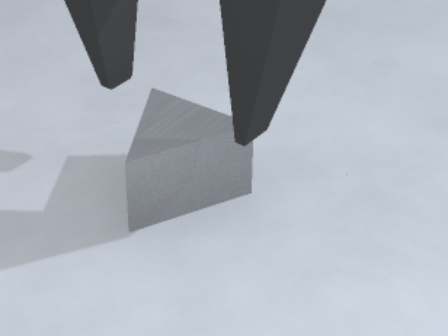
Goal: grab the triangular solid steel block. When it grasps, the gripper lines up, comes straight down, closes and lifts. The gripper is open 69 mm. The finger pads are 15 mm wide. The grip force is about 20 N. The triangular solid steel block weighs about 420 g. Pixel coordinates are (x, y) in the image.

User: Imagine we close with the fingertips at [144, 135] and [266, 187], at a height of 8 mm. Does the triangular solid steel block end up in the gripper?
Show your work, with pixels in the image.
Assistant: Way in: clear.
The fingers overlap it by 28 mm from their tips.
Width at the pads: 53 mm
Once gripped, the pads press on it head-on.
Weight: about 420 g
Center of mass: [177, 158], 16 mm horizontally from the middle of where it's gripped
The pads can hold that.
Answer: Yes.
